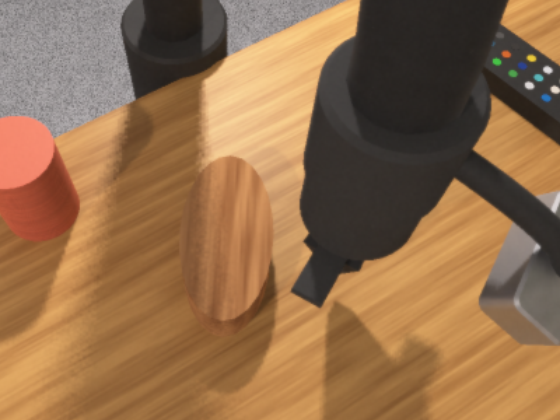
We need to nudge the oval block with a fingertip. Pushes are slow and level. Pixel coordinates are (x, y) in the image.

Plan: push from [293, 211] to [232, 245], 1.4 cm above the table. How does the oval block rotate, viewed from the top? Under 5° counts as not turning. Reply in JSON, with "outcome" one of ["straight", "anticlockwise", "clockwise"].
{"outcome": "straight"}
